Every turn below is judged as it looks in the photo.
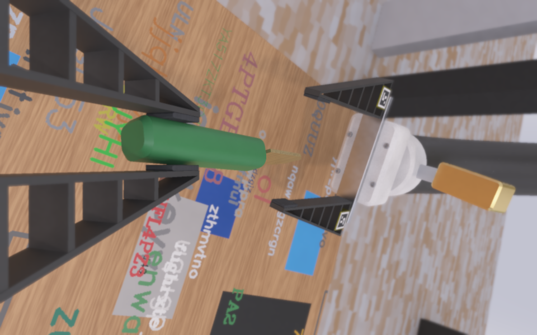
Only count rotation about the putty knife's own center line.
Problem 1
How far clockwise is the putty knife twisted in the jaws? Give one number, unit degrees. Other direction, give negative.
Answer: -13
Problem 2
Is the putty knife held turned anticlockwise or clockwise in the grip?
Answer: anticlockwise
